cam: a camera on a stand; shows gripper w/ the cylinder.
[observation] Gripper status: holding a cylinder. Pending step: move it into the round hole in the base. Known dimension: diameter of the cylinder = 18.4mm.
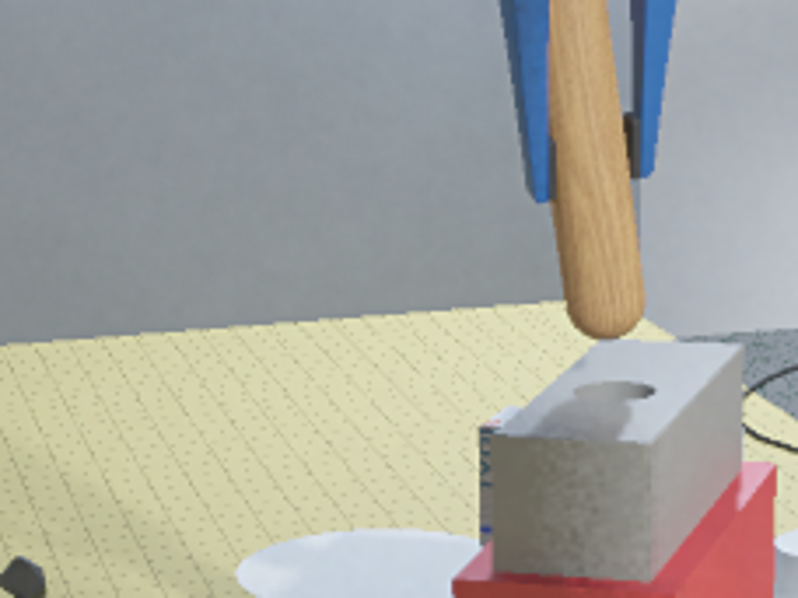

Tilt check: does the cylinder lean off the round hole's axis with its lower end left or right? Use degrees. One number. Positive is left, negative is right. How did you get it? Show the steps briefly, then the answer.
Lower end at (610, 338)
50 mm back along its center line: (580, 120)
If it were straight, that would be at (610, 116)
The difference has a component of 29.8 px left
At about 4.53 px/mm, that's 29.8 / 4.53 = 6.6 mm
Its top leans asin(6.6 / 50) = 8° that way, so its lower end points right
Final answer: -8
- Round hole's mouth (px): (614, 391)
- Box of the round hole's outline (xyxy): [572, 381, 656, 401]
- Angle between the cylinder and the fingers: 19 degrees
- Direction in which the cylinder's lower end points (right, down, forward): [0.17, 0.91, 0.39]
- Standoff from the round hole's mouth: 9.8 mm
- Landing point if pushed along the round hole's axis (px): (610, 380)
